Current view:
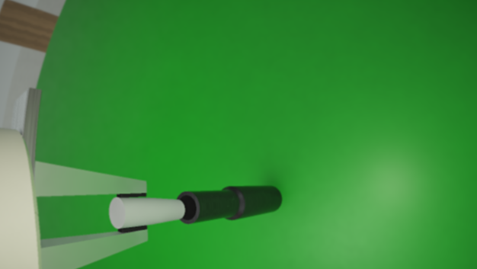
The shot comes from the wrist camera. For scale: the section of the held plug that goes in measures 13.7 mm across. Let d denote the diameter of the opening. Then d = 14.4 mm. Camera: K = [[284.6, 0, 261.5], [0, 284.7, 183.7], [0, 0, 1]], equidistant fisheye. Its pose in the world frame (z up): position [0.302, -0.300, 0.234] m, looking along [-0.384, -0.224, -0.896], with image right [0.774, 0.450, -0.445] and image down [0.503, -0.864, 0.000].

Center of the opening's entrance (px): [186, 207]
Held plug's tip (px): [177, 209]
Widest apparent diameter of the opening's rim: 25 px
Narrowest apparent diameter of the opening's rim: 18 px
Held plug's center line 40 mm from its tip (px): [119, 212]
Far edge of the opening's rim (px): [177, 208]
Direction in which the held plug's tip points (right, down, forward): [0.47, 0.02, 0.88]
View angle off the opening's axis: 41.8°
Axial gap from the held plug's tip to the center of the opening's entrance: 3.6 mm
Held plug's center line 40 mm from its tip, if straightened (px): [120, 215]
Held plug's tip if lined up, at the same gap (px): [182, 208]
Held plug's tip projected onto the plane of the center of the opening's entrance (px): [181, 209]
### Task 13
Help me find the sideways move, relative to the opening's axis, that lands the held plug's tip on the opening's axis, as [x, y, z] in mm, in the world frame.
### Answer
[2.9, 2.8, 0.0]
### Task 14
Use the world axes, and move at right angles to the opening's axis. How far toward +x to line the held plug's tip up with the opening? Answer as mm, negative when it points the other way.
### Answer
2.9
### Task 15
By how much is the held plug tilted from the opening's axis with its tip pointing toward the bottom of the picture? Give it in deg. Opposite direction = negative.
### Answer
1.6
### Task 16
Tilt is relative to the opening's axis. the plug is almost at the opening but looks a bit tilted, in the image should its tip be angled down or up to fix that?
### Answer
its tip should be angled up.
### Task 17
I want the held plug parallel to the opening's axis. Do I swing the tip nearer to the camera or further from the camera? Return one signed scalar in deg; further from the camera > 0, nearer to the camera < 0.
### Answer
1.4
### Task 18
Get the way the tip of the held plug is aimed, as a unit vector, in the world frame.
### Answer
[0.04, -0.01, -1.00]
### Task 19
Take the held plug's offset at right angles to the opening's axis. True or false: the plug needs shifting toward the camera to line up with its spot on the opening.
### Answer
True
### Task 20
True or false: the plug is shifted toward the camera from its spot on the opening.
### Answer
False
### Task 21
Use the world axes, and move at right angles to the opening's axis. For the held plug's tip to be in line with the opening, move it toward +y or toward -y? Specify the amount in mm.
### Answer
+y, 2.8 mm
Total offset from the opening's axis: 4.0 mm
